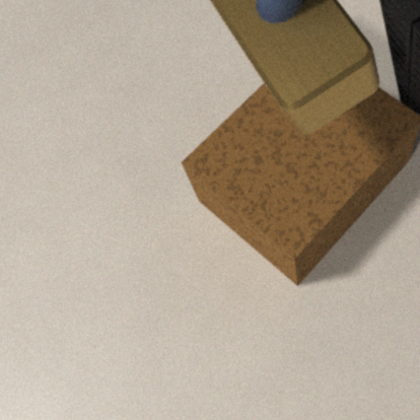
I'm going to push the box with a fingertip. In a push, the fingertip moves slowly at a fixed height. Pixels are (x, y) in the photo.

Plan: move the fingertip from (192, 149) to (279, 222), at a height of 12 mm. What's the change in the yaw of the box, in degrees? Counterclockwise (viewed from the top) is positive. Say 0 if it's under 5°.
46
